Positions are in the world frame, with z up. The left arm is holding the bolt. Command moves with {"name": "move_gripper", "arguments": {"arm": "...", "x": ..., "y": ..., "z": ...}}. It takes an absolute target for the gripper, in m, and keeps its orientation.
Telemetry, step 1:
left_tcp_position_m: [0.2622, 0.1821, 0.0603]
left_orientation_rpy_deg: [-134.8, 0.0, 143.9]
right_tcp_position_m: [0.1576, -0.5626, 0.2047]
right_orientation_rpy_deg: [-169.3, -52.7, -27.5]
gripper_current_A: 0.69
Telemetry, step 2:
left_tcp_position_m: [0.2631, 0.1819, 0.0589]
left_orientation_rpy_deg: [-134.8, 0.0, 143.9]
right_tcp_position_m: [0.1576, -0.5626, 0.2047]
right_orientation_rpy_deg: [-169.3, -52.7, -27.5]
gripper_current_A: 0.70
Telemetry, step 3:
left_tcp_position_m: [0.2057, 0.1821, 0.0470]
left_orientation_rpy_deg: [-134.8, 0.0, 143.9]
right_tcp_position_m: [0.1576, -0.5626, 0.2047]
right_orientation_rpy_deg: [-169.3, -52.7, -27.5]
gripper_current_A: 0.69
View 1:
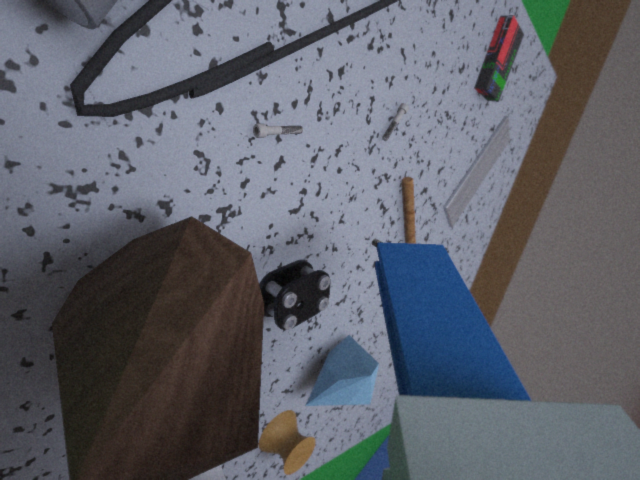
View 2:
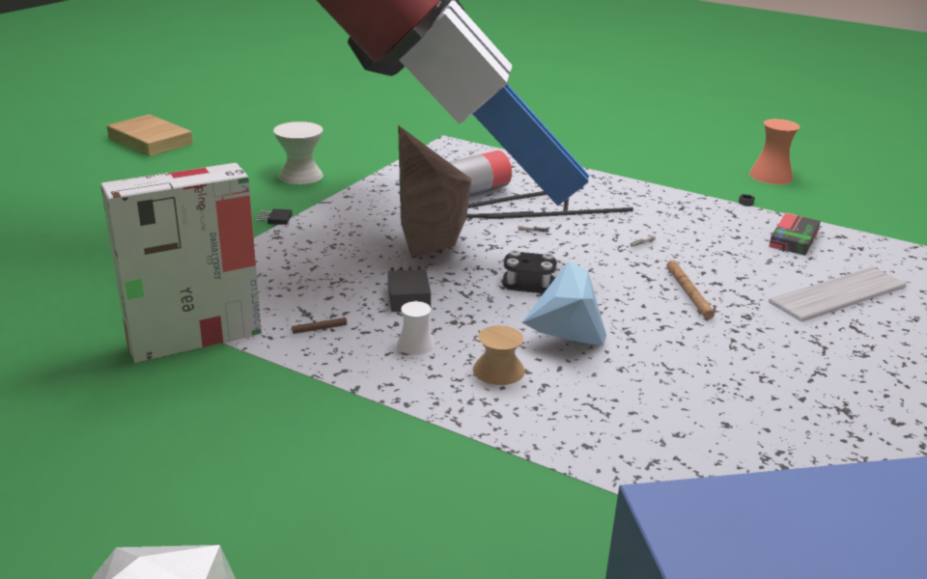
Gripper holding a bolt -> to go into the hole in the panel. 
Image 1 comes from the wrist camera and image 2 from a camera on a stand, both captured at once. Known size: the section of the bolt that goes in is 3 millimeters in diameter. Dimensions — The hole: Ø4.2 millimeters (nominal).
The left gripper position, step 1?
[0.2622, 0.1821, 0.0603]
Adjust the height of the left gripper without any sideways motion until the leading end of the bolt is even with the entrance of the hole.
{"name": "move_gripper", "arguments": {"arm": "left", "x": 0.2057, "y": 0.1821, "z": 0.0274}}
